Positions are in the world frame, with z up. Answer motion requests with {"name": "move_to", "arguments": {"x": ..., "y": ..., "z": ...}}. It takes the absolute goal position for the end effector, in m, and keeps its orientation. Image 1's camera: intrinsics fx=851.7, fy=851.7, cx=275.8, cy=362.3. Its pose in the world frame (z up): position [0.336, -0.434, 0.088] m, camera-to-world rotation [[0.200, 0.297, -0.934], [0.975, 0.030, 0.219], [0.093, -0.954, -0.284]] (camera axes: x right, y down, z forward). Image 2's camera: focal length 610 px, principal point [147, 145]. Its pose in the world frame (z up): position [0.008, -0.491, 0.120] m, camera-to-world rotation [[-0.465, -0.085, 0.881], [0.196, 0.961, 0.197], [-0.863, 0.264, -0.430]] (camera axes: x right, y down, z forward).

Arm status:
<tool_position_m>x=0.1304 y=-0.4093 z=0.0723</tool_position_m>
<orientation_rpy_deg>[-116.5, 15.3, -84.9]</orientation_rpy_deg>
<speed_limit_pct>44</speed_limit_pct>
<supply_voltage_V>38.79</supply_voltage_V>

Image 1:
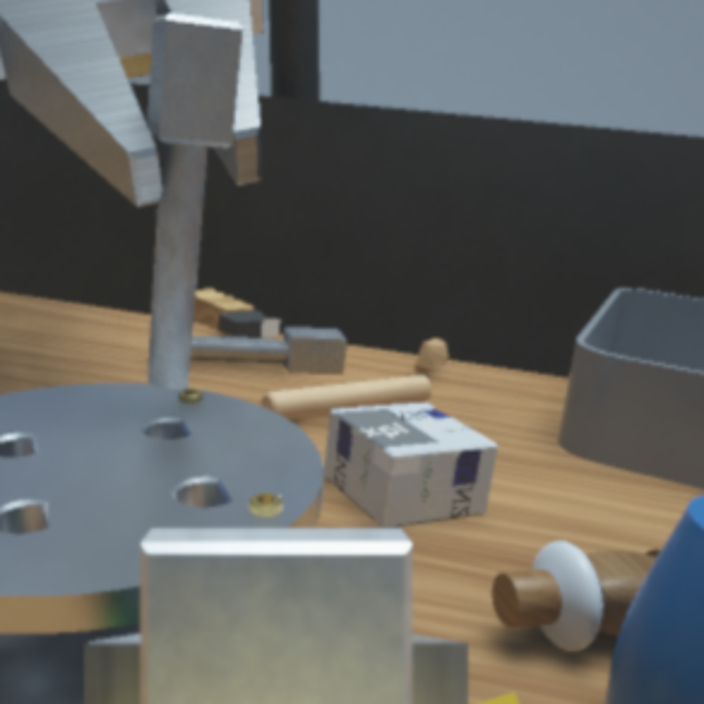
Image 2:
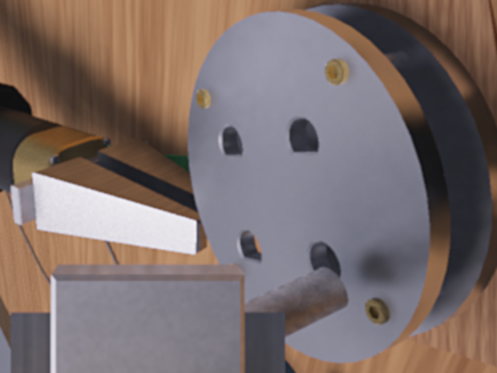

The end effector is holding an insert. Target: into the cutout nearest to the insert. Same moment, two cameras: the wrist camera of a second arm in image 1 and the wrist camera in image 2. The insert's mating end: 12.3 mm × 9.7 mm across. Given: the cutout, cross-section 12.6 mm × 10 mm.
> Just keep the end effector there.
{"name": "move_to", "arguments": {"x": 0.1304, "y": -0.4093, "z": 0.0723}}
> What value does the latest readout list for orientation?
[-116.5, 15.3, -84.9]
